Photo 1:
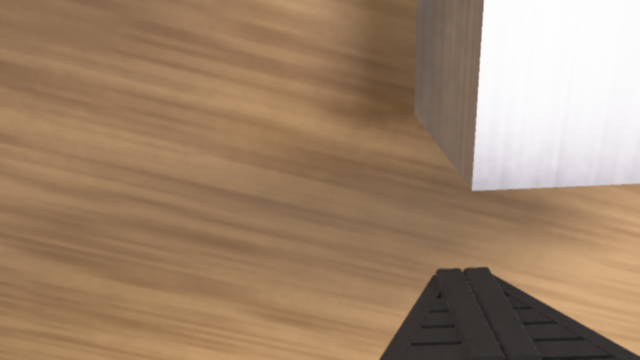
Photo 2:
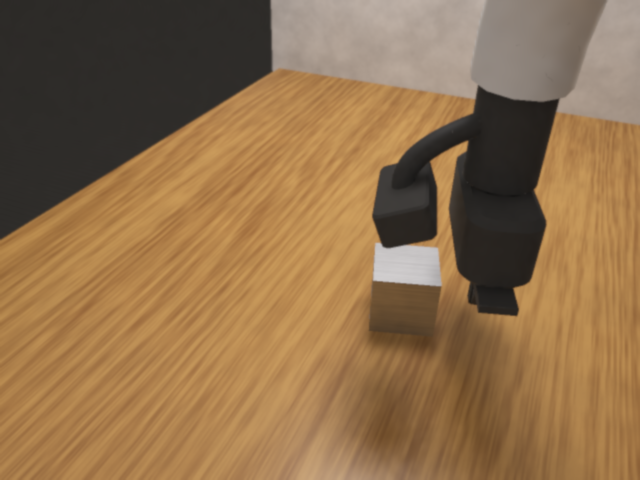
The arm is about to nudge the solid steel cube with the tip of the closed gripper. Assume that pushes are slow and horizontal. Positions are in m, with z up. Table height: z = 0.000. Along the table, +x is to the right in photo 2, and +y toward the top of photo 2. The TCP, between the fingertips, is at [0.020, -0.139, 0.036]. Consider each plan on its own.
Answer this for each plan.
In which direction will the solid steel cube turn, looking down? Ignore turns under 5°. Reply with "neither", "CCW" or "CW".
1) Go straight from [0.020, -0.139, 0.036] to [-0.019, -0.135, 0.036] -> CW
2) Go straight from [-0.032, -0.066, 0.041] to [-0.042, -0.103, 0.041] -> CCW
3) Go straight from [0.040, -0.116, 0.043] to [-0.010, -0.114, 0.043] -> neither
